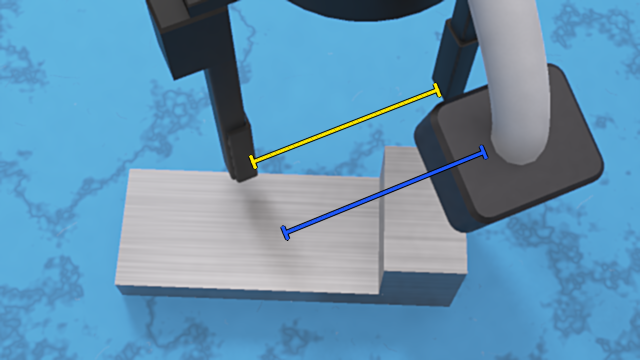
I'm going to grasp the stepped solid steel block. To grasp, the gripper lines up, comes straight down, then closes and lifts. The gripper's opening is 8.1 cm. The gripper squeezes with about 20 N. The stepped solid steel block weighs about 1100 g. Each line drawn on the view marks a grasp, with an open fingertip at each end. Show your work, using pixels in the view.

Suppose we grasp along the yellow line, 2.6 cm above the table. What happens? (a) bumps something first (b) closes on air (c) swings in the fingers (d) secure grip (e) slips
Open fingertips: (253, 161) and (437, 90)
Way in: clear.
Between the pads: nothing. They close 1.2 cm short of it.
Answer: b
